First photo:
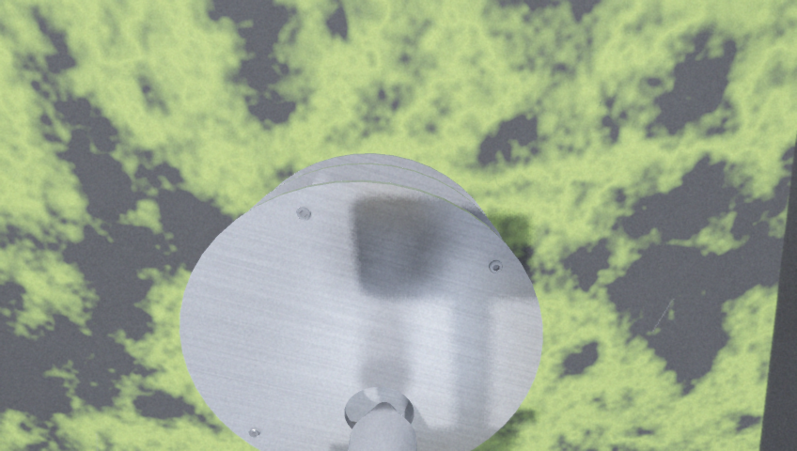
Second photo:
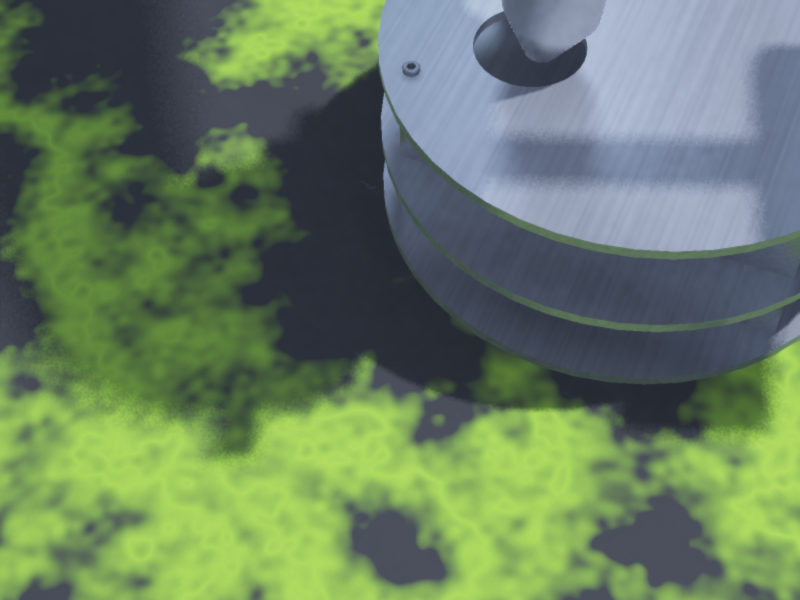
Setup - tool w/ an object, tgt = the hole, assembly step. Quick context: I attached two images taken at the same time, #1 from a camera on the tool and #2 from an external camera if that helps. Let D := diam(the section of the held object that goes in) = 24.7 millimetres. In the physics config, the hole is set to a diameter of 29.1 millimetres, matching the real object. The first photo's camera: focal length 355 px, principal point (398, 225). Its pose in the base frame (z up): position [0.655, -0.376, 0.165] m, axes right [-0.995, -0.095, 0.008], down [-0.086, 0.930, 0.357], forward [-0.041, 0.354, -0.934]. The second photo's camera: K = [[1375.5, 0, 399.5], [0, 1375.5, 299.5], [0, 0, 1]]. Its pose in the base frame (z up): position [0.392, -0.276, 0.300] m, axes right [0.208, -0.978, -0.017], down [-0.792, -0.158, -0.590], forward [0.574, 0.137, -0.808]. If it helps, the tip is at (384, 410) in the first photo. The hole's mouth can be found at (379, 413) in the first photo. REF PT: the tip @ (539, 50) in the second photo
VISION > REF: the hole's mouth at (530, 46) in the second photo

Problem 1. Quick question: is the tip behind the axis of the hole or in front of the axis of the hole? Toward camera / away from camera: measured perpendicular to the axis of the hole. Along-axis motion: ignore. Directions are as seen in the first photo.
in front
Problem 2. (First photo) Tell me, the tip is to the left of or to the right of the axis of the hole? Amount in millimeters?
right, 2.1 mm
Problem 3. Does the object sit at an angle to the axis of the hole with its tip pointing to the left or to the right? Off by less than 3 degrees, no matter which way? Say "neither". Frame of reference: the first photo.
neither
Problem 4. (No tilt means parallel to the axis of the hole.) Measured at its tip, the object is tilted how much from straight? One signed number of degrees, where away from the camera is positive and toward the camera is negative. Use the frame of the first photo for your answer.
+8°
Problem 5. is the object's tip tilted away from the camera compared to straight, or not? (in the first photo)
yes
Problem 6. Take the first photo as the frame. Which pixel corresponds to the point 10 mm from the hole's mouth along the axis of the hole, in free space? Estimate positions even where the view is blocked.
(378, 435)
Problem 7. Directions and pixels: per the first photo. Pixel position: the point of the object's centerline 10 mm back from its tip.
(383, 429)
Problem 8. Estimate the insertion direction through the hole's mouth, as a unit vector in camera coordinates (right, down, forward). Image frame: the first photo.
[-0.01, -0.36, 0.93]
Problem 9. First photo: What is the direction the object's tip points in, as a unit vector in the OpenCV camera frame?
[-0.01, -0.23, 0.97]
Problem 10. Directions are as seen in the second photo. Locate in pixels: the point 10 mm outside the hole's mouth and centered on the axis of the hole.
(532, 16)
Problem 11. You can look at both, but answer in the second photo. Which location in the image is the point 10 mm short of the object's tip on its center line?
(547, 21)
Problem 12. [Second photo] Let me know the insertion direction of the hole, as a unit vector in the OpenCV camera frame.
[0.02, 0.59, 0.81]
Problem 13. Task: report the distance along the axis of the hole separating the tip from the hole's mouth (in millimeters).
0.7 mm
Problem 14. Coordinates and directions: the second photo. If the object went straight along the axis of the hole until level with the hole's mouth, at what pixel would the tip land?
(539, 52)
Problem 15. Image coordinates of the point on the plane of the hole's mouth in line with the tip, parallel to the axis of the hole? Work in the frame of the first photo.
(384, 409)
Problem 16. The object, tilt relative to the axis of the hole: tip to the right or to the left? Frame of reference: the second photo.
left
